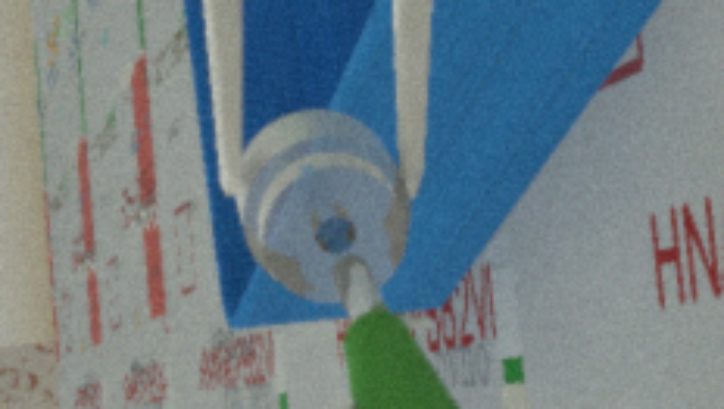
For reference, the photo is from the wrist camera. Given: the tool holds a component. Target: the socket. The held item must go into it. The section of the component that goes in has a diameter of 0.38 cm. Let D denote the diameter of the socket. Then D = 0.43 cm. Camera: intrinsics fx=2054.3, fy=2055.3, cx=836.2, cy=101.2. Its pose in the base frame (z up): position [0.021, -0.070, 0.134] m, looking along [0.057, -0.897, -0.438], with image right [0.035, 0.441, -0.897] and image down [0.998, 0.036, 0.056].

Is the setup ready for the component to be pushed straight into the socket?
Yes. It's lined up and straight, so slide it straight in.

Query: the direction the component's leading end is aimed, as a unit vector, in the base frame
[-0.16, -0.98, -0.12]

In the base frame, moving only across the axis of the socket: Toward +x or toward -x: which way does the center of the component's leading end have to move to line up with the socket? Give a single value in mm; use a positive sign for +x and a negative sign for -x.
0

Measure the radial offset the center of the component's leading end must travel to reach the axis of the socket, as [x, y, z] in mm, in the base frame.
[0.1, 0.0, 0.0]

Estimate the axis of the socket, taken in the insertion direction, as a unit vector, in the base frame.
[-0.16, -0.98, -0.12]

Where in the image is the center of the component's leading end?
[350, 272]

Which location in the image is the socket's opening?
[336, 235]

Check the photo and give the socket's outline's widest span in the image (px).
41 px

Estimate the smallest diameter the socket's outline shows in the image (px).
37 px

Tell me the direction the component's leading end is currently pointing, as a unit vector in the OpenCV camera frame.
[-0.33, -0.21, 0.92]

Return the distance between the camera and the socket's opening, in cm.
23.0 cm

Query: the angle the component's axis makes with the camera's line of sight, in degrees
18 deg

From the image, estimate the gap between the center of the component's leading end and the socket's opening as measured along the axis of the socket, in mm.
14 mm

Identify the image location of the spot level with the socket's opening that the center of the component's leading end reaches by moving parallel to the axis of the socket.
[335, 234]

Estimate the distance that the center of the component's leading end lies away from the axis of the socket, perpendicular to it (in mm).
0 mm
